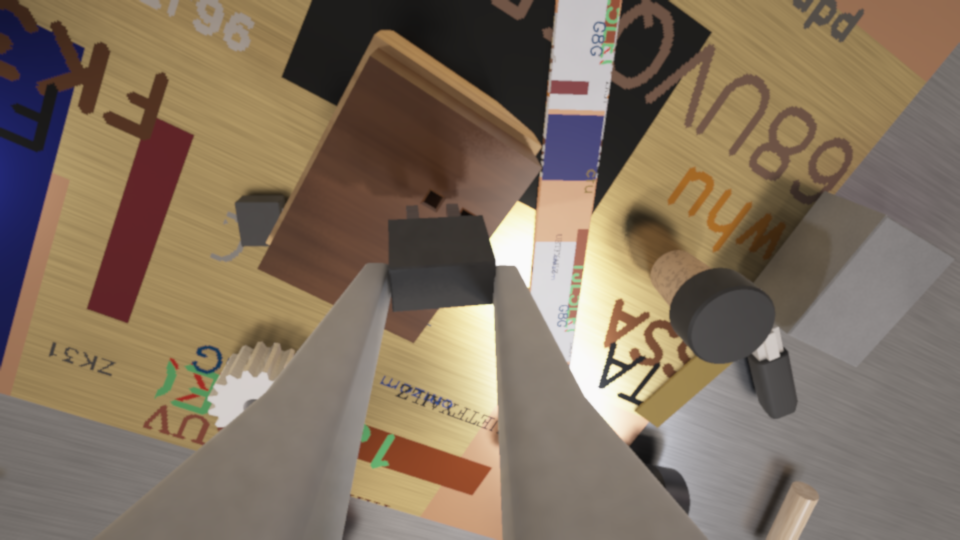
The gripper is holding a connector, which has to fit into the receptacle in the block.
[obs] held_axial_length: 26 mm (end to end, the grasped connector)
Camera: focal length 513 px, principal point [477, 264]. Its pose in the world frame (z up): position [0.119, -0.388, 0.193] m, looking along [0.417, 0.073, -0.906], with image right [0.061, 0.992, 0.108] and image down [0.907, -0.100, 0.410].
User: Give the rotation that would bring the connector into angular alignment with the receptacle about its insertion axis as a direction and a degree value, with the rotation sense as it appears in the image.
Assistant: clockwise 33 deg

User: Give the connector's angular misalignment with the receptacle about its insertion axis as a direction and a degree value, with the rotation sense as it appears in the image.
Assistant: anticlockwise 33 deg

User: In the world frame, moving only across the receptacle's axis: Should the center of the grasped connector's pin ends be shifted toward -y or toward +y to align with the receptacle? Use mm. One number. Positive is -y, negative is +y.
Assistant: -3.4

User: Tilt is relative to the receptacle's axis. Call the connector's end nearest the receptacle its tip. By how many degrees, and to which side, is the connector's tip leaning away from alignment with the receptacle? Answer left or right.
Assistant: 5 degrees, left

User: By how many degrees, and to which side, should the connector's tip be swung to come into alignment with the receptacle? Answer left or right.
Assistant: 5 degrees, right

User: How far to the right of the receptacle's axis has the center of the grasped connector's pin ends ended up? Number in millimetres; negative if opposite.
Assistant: -3.6

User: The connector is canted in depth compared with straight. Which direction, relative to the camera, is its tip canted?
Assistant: Toward the camera

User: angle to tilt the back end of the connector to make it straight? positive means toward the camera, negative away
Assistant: +7°

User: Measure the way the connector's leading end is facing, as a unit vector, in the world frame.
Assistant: [-0.19, -0.03, -0.98]

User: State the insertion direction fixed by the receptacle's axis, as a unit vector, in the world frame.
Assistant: [-0.07, 0.05, -1.00]

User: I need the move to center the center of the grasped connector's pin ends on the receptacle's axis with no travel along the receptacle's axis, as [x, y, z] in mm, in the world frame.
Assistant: [2.1, 3.4, 0.0]

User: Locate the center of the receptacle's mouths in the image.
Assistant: [449, 209]

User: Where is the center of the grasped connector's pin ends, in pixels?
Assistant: [432, 209]

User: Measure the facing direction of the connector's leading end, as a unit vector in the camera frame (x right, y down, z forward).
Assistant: [-0.14, -0.57, 0.81]

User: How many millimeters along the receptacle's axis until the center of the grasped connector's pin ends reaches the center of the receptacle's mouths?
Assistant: 4.3 mm

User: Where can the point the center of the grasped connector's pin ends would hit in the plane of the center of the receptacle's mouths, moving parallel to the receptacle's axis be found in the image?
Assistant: [432, 201]
